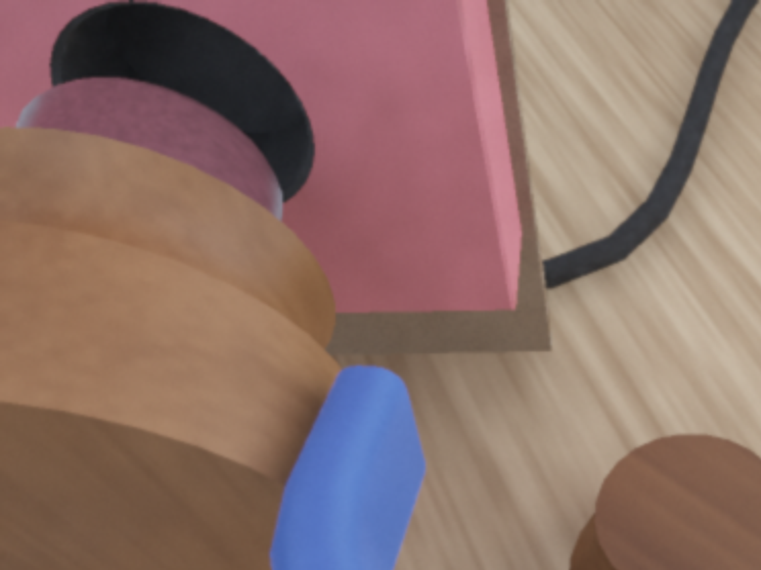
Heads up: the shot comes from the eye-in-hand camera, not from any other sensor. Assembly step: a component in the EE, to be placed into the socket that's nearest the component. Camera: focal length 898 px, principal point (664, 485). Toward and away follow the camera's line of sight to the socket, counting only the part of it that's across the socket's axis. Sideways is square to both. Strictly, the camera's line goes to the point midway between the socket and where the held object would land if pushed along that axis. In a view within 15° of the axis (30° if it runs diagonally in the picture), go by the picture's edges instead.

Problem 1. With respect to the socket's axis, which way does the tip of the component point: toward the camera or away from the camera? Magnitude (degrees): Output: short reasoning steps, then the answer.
Tip at (158, 173)
50 mm back along its center line: (72, 504)
If it were straight, that would be at (26, 482)
The difference has a component of 11.6 px away from the camera
At about 4.54 px/mm, that's 11.6 / 4.54 = 2.6 mm
Its tail end leans asin(2.6 / 50) = 3° that way, so its tip points toward the camera
Final answer: toward, 3 degrees
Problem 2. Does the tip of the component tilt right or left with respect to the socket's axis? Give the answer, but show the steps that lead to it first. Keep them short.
Tip at (158, 173)
50 mm back along its center line: (72, 504)
If it were straight, that would be at (26, 482)
The difference has a component of 51.2 px right
At about 11.18 px/mm, that's 51.2 / 11.18 = 4.6 mm
Its tail end leans asin(4.6 / 50) = 5° that way, so its tip points left
Final answer: left
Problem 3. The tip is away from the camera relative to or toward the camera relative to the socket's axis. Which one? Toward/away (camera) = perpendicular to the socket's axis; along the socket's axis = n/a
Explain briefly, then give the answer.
Tip at (158, 173), socket at (188, 120)
Gap along the axis ≈ 11.3 mm
Pushed straight in, it lands at (180, 122)
Its miss has a component of 6.1 px away from the camera
Scale that way ≈ 5.38 px/mm
Offset = 6.1 / 5.38 = 1.1 mm
Final answer: away
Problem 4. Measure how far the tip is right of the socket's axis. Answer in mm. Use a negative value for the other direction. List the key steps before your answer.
Tip at (158, 173), socket at (188, 120)
Gap along the axis ≈ 11.3 mm
Pushed straight in, it lands at (180, 122)
Its miss has a component of 6.6 px left
Scale that way ≈ 8.46 px/mm
Offset = 6.6 / 8.46 = 0.8 mm
Final answer: -0.8
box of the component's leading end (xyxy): [26, 77, 278, 251]
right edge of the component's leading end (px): (272, 220)
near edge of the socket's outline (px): (225, 34)
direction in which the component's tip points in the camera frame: [-0.07, -0.88, 0.47]
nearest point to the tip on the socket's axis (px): (167, 171)
